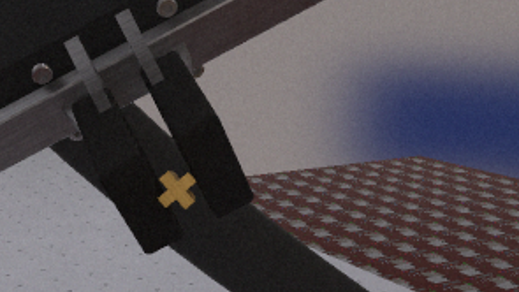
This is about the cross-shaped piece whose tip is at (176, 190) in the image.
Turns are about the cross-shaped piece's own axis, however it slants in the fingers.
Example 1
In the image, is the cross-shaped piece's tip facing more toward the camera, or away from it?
Toward
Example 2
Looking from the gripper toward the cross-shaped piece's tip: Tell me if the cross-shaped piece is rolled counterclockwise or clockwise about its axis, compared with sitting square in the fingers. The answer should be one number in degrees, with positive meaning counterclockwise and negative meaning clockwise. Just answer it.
-13
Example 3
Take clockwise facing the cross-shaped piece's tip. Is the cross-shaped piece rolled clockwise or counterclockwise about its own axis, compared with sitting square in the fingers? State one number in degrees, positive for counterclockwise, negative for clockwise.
13
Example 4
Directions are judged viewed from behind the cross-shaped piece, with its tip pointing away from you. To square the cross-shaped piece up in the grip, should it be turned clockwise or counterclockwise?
Counterclockwise
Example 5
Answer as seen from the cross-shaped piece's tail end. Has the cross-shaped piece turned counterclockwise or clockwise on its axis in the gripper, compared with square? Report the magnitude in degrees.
Clockwise, 13°
